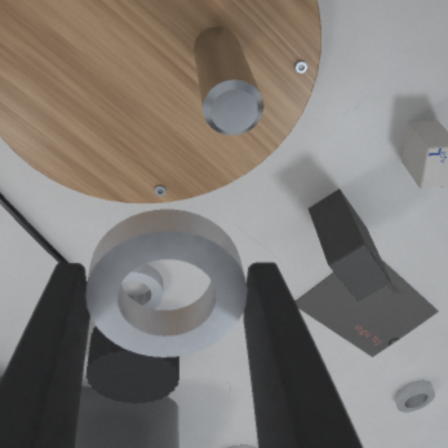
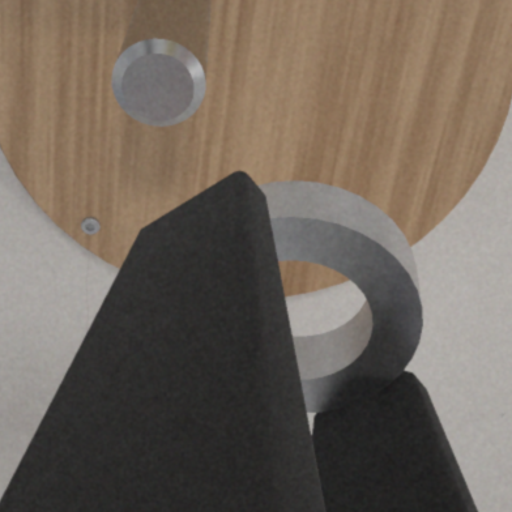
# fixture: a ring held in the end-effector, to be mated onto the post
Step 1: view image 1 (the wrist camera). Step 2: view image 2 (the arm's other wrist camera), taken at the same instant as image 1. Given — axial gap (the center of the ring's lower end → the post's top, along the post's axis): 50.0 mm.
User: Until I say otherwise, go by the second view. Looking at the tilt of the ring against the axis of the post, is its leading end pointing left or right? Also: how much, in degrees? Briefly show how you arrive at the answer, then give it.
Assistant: Leading end at [297, 281]
10 mm back along its center line: [293, 333]
If it were straight, that would be at [303, 329]
The difference has a component of 9.4 px left
At about 8.28 px/mm, that's 9.4 / 8.28 = 1.1 mm
Its back end leans asin(1.1 / 10) = 6° that way, so its leading end points right
Answer: 6° right
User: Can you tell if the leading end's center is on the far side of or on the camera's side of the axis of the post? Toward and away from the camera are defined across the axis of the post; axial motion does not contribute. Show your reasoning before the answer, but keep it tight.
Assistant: The second view: leading end at [297, 281], post at [158, 87]
The first view: leading end at [165, 274], post at [234, 111]
Let g be the gap along the axis, d the offset away from the second view's camera, and s the offset to the right in the second view
s ≈ 21.8 mm
In the second view it looks 20.7 mm out along the axis: 0.38 g + 0.91 d - 0.18 s = 20.7
In the first view it looks 28.3 mm out along the axis: 0.44 g - 0.74 d + 0.5 s = 28.3
Solving: g = 50.0 mm, d = 6.2 mm
Answer: far side
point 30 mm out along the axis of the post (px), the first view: [249, 169]
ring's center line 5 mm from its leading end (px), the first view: [166, 289]
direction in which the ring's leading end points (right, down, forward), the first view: [-0.02, -0.48, 0.88]
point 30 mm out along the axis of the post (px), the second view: [142, 163]
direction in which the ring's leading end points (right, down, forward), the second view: [0.06, -0.52, 0.85]
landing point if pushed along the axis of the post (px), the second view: [276, 125]
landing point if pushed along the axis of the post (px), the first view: [165, 152]
